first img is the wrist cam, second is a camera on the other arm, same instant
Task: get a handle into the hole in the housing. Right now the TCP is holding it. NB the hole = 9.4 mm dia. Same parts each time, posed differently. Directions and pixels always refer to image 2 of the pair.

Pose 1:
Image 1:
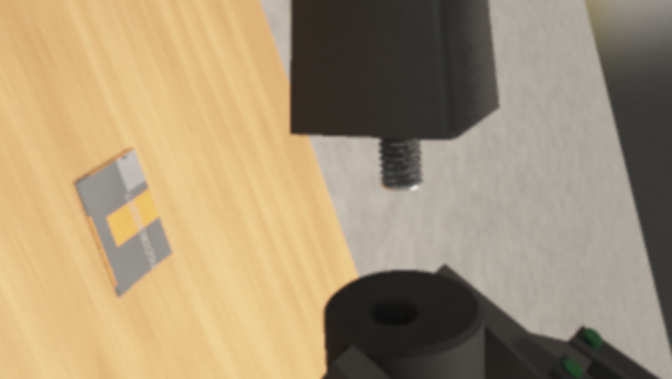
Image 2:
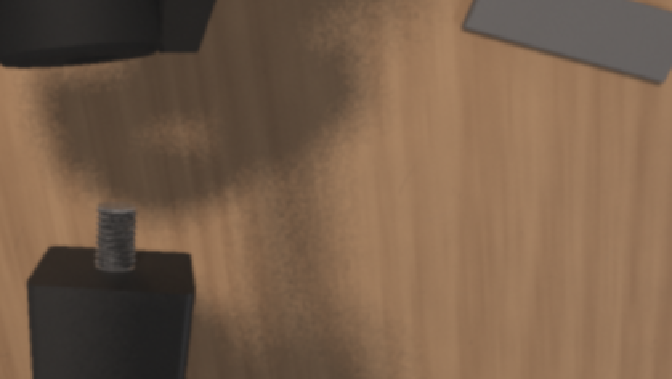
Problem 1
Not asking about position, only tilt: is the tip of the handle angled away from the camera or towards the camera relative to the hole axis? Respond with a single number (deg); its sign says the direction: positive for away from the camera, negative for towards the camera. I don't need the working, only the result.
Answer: -4.7
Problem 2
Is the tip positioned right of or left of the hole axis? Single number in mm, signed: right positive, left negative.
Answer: 2
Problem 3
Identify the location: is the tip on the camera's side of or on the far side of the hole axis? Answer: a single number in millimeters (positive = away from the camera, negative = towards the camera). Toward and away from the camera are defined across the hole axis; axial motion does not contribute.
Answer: -4
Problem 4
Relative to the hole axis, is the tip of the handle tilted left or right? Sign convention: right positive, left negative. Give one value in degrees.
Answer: 6.4
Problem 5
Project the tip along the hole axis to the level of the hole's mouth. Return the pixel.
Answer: [104, 56]

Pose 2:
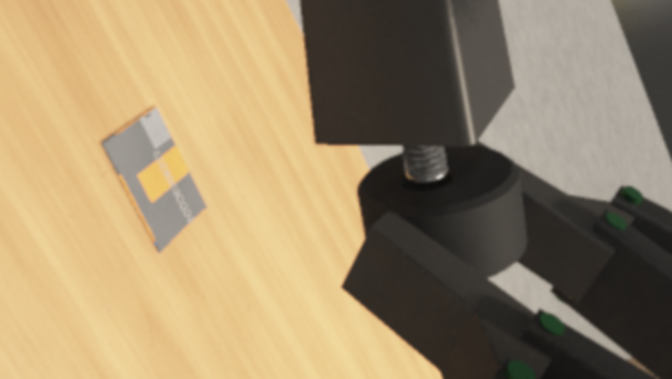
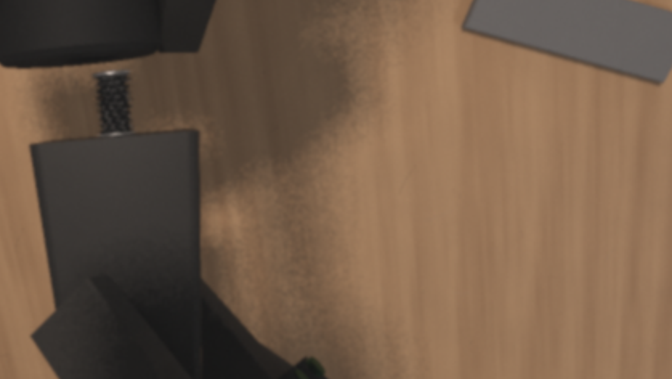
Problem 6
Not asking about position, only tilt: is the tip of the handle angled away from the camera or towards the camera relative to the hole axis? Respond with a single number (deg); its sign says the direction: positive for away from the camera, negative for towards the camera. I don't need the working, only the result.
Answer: 0.0
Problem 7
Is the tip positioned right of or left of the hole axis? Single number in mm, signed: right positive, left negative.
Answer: 4
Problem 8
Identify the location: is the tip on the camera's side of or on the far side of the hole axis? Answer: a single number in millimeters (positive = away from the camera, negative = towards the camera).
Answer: -2
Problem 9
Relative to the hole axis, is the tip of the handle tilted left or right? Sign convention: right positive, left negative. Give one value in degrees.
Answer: 0.0
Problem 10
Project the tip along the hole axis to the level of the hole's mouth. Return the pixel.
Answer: [110, 56]

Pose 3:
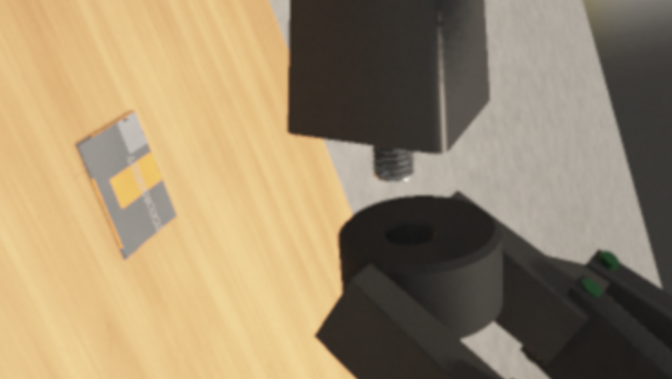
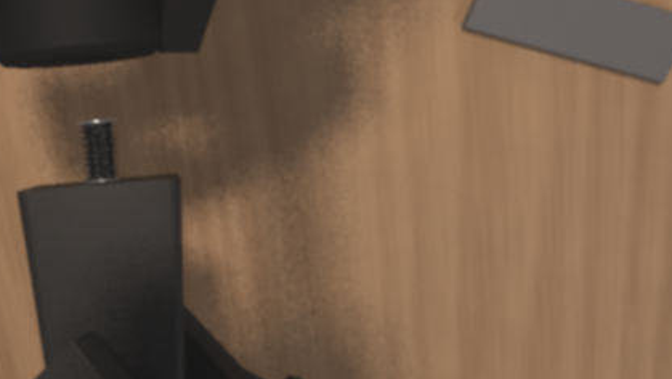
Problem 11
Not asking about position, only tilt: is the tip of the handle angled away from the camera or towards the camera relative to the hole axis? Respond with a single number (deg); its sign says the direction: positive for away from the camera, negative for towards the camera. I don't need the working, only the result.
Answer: 2.4
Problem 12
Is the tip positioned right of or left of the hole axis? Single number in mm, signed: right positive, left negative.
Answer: 0
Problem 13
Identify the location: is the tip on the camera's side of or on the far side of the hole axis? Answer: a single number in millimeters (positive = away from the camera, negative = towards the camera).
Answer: 3
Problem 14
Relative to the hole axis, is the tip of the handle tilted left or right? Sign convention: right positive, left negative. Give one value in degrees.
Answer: -0.3
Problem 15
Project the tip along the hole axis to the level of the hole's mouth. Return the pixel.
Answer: [92, 60]

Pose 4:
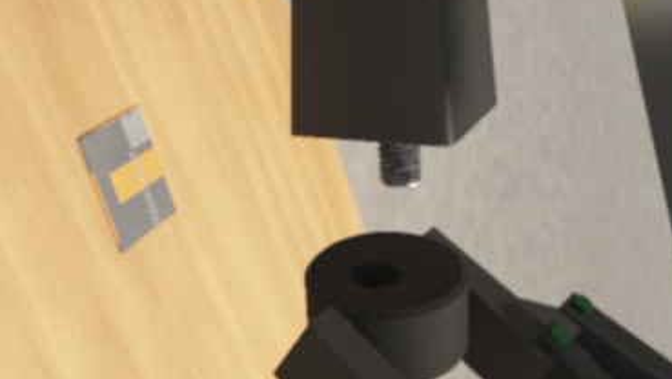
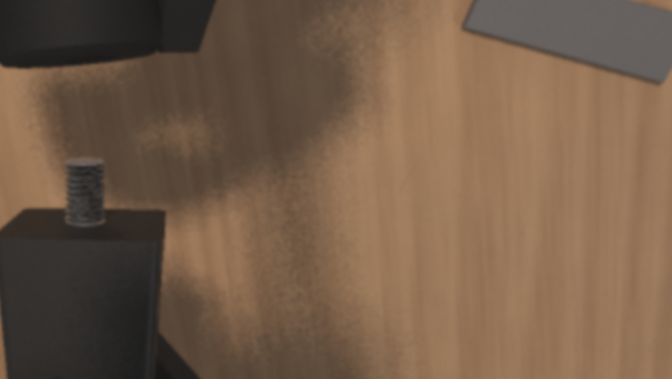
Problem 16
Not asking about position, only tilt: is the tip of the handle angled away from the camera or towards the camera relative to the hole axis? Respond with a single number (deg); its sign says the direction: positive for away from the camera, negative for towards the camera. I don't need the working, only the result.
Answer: -4.2
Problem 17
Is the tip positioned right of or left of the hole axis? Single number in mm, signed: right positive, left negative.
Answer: -3
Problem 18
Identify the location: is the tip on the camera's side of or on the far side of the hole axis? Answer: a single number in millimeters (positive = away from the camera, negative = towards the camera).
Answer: -4
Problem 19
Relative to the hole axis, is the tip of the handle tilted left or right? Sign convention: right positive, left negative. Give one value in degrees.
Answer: 4.3
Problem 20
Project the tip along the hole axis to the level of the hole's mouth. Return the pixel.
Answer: [76, 58]

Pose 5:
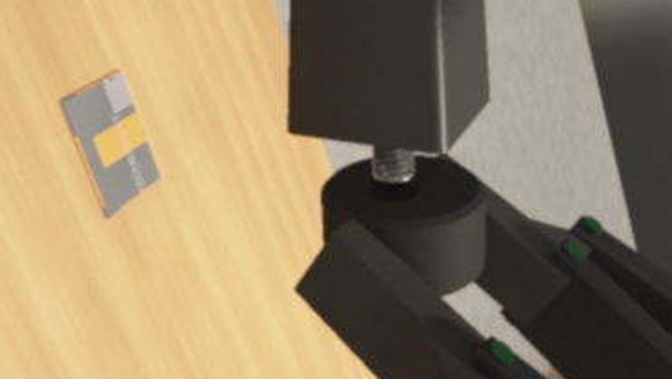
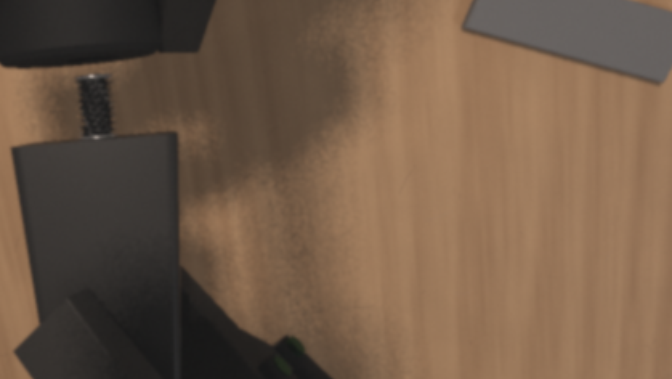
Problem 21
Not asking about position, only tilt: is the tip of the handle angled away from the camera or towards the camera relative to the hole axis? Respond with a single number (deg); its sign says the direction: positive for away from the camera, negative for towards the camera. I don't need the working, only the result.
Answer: 0.0
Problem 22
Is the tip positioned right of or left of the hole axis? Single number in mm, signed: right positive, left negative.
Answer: 0
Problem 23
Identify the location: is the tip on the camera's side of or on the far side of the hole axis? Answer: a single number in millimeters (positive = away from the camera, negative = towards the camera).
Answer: 0
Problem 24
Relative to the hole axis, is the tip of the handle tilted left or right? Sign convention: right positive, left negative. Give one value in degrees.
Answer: 0.0
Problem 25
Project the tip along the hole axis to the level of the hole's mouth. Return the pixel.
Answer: [91, 59]
